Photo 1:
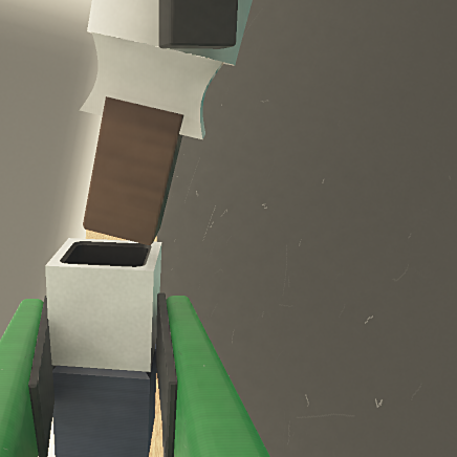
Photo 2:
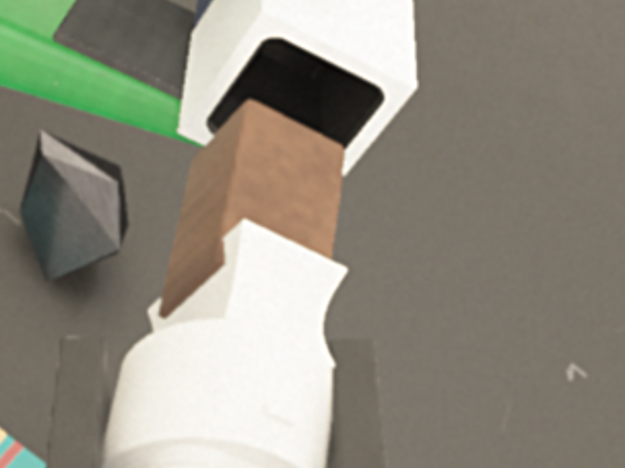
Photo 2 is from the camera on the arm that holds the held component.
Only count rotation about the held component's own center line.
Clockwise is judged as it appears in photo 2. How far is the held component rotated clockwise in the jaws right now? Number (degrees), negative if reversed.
29
